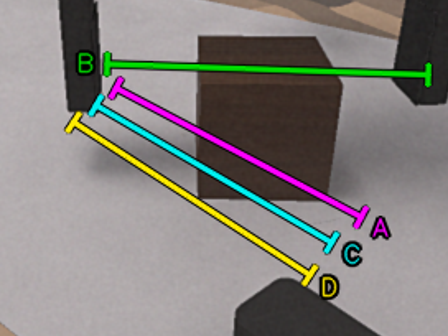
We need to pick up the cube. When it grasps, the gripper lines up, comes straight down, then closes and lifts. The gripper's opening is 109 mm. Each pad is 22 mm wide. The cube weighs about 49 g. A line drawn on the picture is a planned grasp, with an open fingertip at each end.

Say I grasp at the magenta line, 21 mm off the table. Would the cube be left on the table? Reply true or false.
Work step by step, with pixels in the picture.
Open fingertips: (116, 88) and (361, 217)
Way in: clear.
The fingers overlap it by 22 mm from their tips.
They meet a corner or a slope.
That's too steep for friction to hold.
Answer: true
